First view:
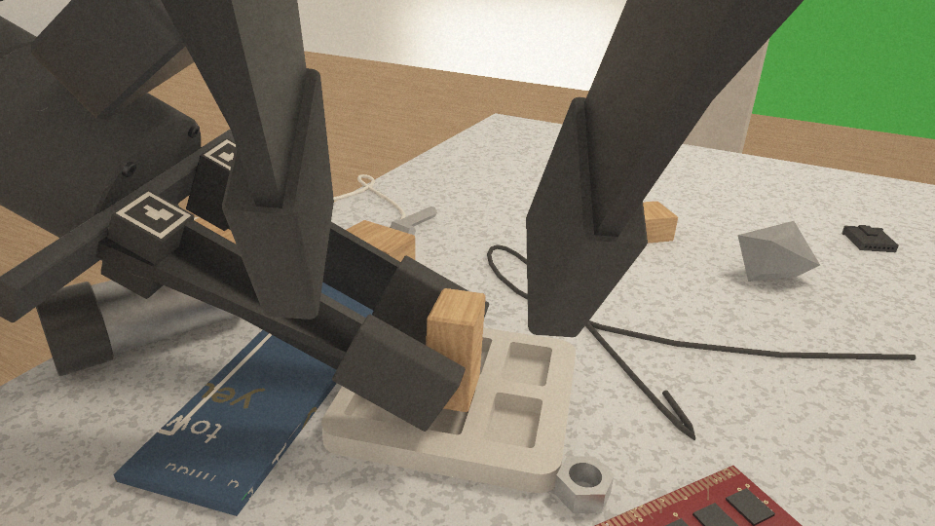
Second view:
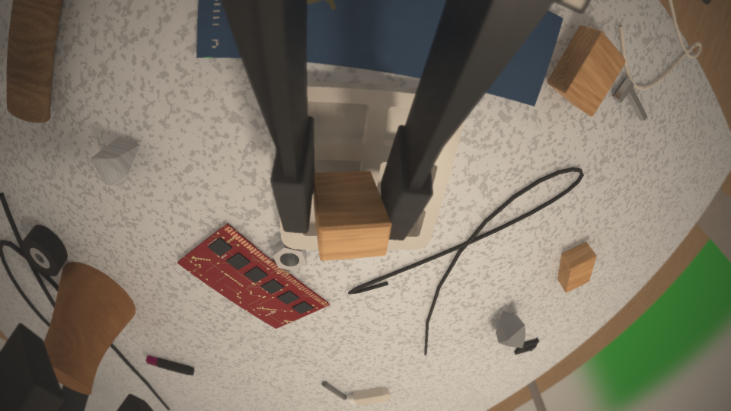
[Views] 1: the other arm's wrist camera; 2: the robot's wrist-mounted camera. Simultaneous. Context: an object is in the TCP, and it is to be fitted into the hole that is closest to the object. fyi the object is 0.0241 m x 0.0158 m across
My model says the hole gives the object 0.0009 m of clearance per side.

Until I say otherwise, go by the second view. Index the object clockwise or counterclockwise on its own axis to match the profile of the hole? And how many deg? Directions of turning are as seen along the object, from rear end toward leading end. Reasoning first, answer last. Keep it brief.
Across its leading end, its midline runs from (314, 187) to (367, 185)
Matched to the hole, that would run from (314, 187) to (367, 186)
So it's rolled about 2° counterclockwise
=> clockwise, 2°
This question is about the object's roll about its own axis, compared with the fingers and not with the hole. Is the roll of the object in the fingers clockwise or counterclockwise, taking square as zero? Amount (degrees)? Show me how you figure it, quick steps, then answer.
Across its leading end, its midline runs from (314, 187) to (367, 185)
Square in the fingers, that would run from (314, 186) to (367, 186)
So it's rolled about 2° counterclockwise
=> counterclockwise, 2°
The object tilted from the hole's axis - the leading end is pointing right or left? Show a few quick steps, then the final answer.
Leading end at (341, 186)
30 mm back along its center line: (352, 234)
If it were straight, that would be at (344, 233)
The difference has a component of 7.8 px right
At about 2.85 px/mm, that's 7.8 / 2.85 = 2.7 mm
Its rear end leans asin(2.7 / 30) = 5° that way, so its leading end points left
=> left
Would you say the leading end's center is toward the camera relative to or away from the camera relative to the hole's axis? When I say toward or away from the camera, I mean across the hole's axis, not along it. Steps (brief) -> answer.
The second view: leading end at (341, 186), hole at (331, 177)
The first view: leading end at (452, 391), hole at (445, 406)
Let g be the gap along the axis, d the offset away from the second view's camera, and s the offset to the right in the second view
s ≈ 4.0 mm
In the second view it looks 3.8 mm out along the axis: 0.53 g + 0.85 d - 0.02 s = 3.8
In the first view it looks 5.5 mm out along the axis: 0.76 g - 0.09 d + 0.64 s = 5.5
Solving: g = 4.1 mm, d = 2.0 mm
=> away
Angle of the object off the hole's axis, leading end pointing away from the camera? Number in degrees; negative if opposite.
-1
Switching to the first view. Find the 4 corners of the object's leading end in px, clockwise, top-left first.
(440, 372), (477, 377), (465, 412), (426, 406)
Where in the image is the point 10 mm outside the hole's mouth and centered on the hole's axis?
(445, 384)
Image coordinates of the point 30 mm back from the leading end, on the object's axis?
(456, 317)
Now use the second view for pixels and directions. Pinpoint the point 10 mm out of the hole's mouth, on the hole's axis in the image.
(331, 190)
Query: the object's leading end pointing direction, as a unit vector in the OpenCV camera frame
[-0.19, -0.60, 0.77]
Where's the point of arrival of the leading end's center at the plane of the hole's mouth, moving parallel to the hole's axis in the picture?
(340, 181)
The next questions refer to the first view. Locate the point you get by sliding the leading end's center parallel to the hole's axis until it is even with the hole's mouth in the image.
(452, 400)
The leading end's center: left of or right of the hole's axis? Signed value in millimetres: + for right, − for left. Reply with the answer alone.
+2.6
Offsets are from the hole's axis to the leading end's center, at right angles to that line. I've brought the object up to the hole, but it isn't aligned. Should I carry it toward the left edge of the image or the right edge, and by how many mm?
The left edge, 2.6 mm
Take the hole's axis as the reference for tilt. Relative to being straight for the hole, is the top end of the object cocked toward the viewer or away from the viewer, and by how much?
Away from the viewer, 5°
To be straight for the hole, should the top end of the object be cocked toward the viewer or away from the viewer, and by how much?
Toward the viewer, 5°
